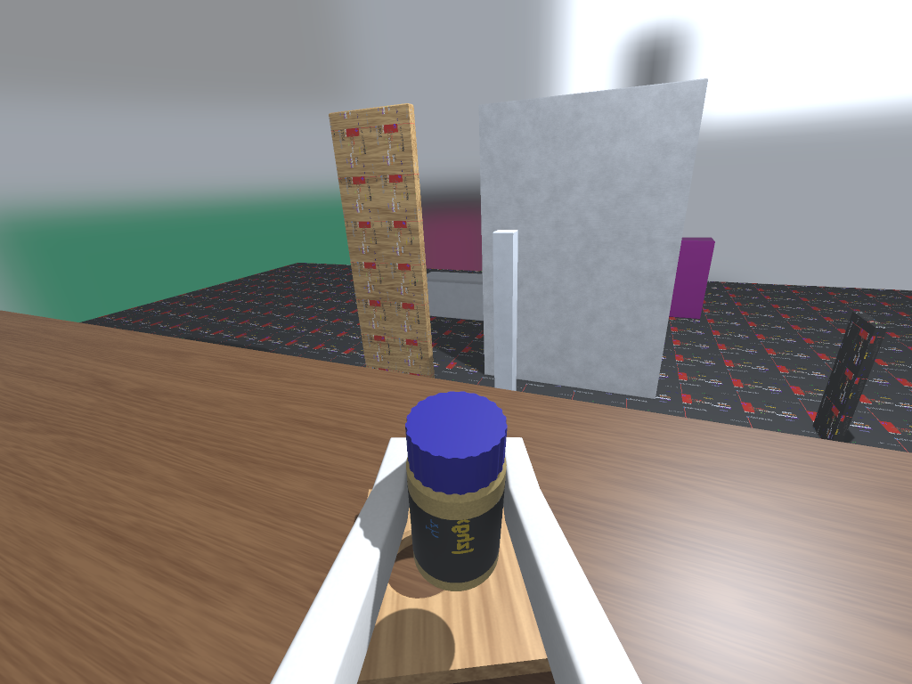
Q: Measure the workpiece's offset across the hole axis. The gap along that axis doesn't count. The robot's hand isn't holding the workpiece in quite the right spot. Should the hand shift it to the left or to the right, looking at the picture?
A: It should shift it to the left.

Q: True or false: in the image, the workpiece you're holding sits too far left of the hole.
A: False

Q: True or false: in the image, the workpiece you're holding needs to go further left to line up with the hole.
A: True

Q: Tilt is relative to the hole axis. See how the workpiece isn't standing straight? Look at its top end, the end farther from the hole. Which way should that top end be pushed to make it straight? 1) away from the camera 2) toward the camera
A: 1

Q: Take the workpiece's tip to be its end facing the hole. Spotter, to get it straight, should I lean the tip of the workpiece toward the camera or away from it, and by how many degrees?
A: Toward the camera, 7°

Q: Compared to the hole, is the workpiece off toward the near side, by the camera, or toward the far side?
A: Toward the near side, 17.9 mm.

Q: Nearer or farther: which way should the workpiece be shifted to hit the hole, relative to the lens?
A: Farther

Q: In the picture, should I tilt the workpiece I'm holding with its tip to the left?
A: No
